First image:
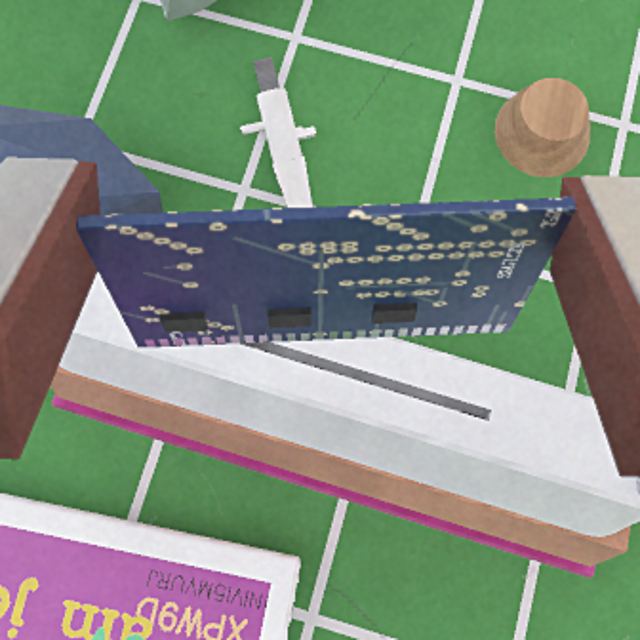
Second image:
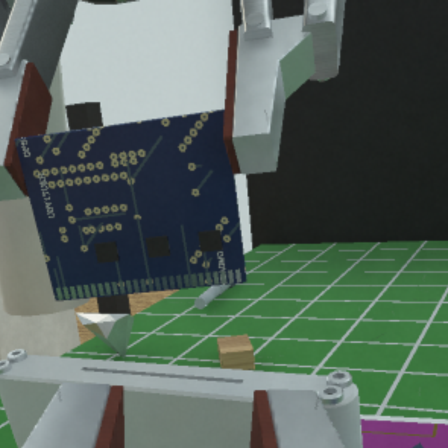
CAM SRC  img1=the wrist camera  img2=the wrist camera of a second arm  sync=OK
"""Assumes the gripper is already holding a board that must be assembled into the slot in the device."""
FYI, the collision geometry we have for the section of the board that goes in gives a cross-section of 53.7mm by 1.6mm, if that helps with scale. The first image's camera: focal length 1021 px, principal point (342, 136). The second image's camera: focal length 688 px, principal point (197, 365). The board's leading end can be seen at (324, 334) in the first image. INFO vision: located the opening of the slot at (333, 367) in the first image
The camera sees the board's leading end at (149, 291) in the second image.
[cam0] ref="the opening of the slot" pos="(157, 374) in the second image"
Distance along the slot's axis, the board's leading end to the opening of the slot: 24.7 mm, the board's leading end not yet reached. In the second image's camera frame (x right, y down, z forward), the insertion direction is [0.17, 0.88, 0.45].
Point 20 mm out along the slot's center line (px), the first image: (339, 330)
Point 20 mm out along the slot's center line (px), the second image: (142, 311)
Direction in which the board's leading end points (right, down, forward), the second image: [0.15, 0.88, 0.45]
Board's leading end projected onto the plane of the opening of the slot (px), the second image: (166, 370)
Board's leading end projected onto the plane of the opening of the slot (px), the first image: (319, 380)
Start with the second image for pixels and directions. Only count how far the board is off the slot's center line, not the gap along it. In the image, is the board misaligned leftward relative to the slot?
No
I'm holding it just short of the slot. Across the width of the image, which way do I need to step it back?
To the left.
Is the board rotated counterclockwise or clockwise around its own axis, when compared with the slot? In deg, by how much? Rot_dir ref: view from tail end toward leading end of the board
20 degrees counterclockwise
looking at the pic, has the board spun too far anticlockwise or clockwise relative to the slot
anticlockwise
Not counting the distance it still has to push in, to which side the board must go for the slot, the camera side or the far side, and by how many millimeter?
To the camera side, 1.4 mm.
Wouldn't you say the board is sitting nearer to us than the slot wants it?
No
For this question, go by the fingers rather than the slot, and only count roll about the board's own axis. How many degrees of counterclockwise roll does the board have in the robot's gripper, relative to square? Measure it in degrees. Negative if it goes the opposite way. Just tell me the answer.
4
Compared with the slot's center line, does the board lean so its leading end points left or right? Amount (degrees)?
2 degrees left
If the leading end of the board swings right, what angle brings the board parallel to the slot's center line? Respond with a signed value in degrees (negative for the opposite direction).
2
